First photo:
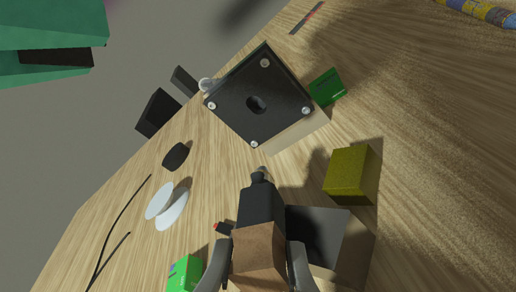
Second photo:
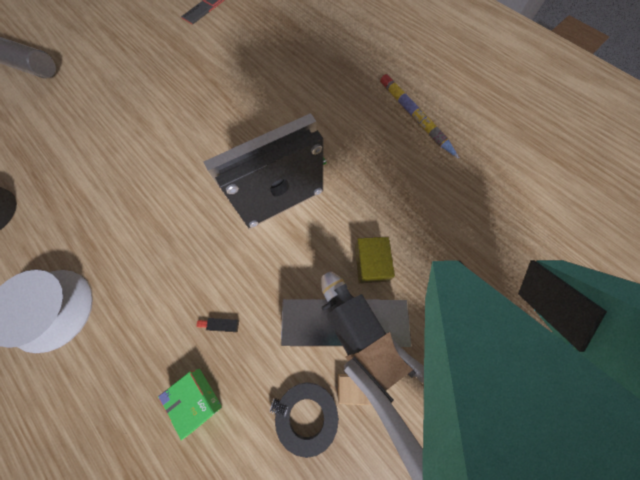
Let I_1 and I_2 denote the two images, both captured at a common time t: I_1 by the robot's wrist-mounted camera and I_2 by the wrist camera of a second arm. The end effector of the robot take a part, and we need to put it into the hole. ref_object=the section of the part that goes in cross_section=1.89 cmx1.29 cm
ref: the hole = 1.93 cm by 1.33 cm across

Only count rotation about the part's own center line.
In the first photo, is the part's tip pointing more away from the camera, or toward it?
Away
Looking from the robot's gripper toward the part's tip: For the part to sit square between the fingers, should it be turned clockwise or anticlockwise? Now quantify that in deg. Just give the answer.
Clockwise, 24°
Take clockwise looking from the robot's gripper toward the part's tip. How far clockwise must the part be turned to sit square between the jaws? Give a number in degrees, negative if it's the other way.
24
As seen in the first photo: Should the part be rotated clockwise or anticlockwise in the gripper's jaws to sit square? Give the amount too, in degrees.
Clockwise, 24°
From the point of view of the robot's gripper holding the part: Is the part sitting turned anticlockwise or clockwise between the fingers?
Anticlockwise
